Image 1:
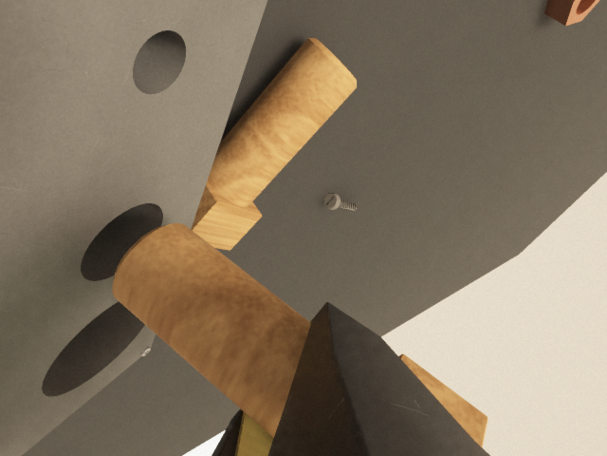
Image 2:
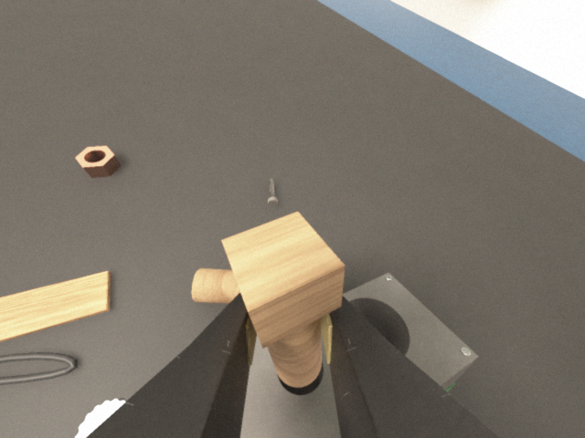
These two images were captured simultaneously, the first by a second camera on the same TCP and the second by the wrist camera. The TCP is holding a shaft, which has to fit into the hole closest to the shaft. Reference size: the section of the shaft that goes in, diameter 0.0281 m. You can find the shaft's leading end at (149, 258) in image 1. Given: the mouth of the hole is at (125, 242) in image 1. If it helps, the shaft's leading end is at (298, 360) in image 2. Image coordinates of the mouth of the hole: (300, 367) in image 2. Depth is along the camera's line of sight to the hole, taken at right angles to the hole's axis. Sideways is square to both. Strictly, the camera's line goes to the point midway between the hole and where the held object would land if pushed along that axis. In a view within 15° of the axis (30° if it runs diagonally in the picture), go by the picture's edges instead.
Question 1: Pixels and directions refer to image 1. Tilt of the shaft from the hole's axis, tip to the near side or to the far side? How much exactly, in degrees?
5 deg to the far side

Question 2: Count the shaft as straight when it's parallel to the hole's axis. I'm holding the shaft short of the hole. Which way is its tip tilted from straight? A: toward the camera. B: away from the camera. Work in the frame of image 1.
B

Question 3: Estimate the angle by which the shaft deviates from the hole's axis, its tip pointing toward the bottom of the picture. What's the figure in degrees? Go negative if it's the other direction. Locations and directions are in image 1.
1
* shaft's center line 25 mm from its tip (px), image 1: (212, 310)
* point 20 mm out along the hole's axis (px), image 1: (174, 284)
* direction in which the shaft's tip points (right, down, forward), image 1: [-0.79, -0.56, 0.23]
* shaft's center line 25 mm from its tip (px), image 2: (295, 343)
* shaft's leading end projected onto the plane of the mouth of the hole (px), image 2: (298, 367)
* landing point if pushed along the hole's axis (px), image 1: (127, 239)
